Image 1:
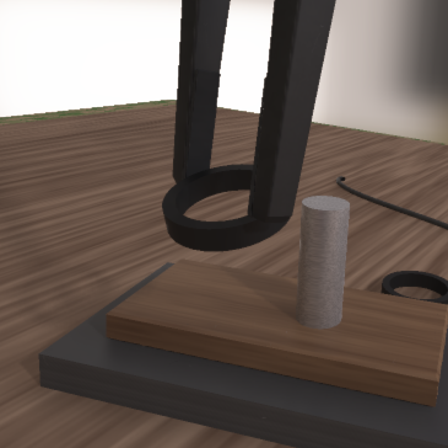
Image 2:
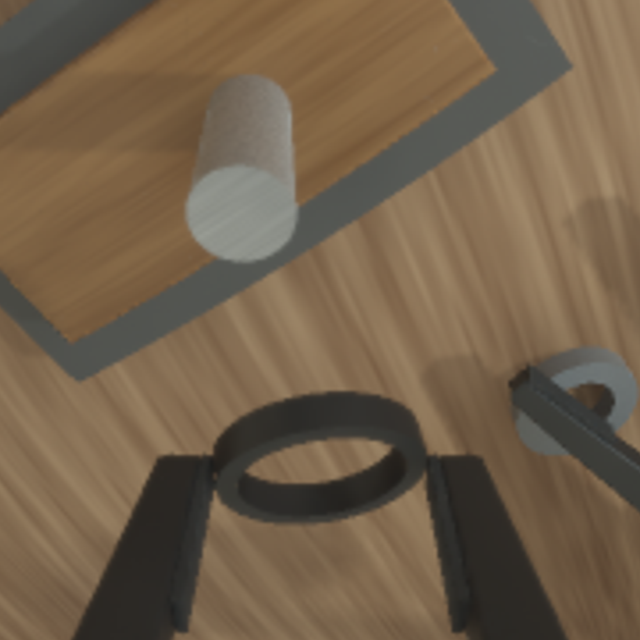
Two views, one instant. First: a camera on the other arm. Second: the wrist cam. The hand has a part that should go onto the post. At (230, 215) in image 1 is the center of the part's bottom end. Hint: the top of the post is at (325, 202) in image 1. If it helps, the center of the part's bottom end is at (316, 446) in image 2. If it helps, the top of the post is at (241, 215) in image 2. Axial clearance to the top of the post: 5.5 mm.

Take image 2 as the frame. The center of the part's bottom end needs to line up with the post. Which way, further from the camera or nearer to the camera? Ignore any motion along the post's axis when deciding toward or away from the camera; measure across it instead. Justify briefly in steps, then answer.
Image 2: leading end at (316, 446), post at (241, 215)
Image 1: leading end at (230, 215), post at (325, 202)
Let g be the gap along the axis, d the offset away from image 2's camera, and s the offset to the right in image 2
s ≈ 10.1 mm
In image 2 it looks 36.4 mm out along the axis: 0.48 g + 0.88 d - 0.08 s = 36.4
In image 1 it looks -4.7 mm out along the axis: 0.95 g - 0.19 d - 0.23 s = -4.7
Solving: g = 5.4 mm, d = 39.4 mm
Final answer: nearer

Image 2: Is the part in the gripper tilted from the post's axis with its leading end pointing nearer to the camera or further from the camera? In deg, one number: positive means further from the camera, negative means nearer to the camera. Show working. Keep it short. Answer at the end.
Leading end at (316, 446)
10 mm back along its center line: (327, 500)
If it were straight, that would be at (320, 492)
The difference has a component of 10.7 px further from the camera
At about 4.24 px/mm, that's 10.7 / 4.24 = 2.5 mm
Its tail end leans asin(2.5 / 10) = 14° that way, so its leading end points nearer to the camera
Final answer: -14

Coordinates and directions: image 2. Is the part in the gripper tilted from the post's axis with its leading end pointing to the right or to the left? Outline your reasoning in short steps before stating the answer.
Leading end at (316, 446)
10 mm back along its center line: (327, 500)
If it were straight, that would be at (320, 492)
The difference has a component of 7.0 px to the right
At about 6.95 px/mm, that's 7.0 / 6.95 = 1.0 mm
Its tail end leans asin(1.0 / 10) = 6° that way, so its leading end points to the left
Final answer: left
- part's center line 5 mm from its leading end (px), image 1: (227, 198)
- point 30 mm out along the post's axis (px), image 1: (332, 108)
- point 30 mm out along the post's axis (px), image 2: (232, 347)
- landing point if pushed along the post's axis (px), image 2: (315, 423)
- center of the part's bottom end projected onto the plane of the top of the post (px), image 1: (230, 235)

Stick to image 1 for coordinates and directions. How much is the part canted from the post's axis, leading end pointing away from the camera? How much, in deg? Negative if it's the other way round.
+13

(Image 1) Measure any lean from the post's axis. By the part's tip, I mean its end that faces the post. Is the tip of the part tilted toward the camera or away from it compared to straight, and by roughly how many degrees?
Away from the camera, 13°
